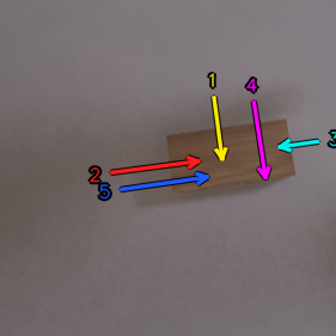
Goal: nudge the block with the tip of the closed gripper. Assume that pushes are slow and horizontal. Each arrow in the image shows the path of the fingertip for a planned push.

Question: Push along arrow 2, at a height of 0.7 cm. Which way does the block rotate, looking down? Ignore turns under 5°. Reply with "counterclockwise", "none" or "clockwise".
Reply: none

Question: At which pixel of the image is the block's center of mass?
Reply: (230, 156)

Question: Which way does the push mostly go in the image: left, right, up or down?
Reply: right
